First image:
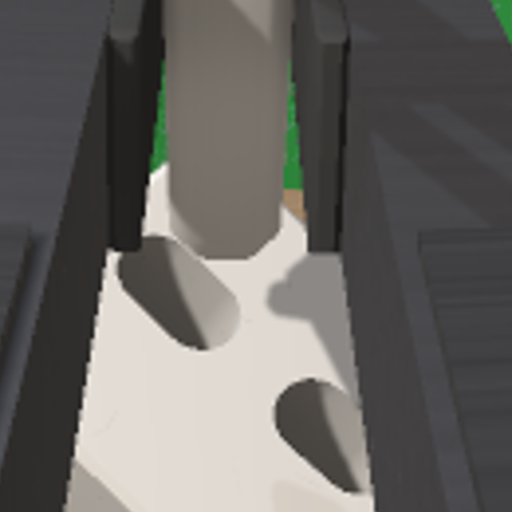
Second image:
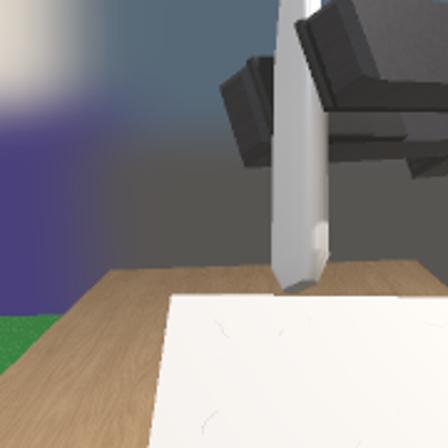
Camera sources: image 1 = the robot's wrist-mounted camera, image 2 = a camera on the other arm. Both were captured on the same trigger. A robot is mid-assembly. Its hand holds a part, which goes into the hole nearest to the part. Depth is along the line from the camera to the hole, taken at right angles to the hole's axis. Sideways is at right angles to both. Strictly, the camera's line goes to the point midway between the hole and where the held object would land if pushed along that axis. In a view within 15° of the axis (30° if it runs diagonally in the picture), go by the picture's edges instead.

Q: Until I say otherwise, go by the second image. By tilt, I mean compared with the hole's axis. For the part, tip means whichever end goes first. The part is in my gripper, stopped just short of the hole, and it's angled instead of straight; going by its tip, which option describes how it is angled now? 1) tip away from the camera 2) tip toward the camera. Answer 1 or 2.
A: 1
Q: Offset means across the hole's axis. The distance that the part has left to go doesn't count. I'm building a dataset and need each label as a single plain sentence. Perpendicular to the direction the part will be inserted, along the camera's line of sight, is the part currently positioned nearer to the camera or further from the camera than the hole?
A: It is positioned further from the camera.
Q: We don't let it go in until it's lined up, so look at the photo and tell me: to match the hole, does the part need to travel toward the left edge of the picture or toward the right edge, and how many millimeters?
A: Toward the right edge, 1 mm
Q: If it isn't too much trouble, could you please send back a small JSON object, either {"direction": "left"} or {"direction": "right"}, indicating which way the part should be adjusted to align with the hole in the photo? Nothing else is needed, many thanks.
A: {"direction": "right"}
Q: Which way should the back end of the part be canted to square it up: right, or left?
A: It should be canted right.
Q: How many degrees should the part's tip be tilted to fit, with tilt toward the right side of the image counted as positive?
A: -1.6°
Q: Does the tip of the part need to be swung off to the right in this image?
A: No.
